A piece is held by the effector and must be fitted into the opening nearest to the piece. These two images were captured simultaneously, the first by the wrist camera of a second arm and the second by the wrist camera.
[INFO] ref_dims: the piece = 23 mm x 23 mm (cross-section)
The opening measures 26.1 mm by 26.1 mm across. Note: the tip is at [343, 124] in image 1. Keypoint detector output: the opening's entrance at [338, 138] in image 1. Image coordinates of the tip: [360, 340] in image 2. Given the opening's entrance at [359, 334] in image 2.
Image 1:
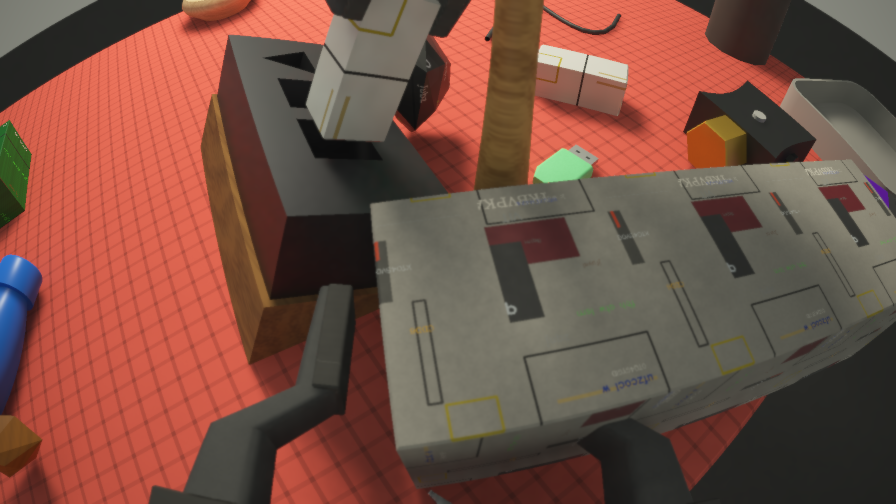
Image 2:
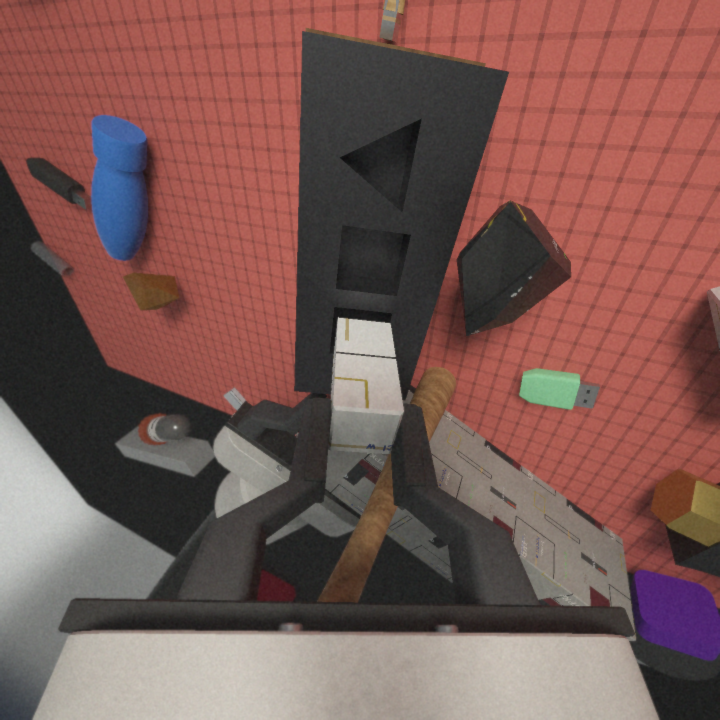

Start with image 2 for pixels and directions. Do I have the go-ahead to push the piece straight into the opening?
Yes. It's lined up and straight, so push it straight in.
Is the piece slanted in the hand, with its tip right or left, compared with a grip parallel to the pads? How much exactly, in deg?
0°
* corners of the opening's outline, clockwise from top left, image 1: [296, 118], [358, 122], [383, 160], [314, 158]
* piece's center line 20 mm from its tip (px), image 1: [360, 74]
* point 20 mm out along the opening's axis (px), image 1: [354, 90]
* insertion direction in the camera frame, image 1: [-0.39, 0.71, 0.59]
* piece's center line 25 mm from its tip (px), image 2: [361, 377]
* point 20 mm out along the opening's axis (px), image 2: [360, 361]
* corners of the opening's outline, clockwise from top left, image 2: [334, 306], [392, 313], [382, 358], [329, 353]
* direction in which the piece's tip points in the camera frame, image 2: [-0.02, -0.65, 0.76]
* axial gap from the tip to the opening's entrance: 6 mm
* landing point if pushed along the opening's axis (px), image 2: [360, 333]
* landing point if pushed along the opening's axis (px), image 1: [339, 138]
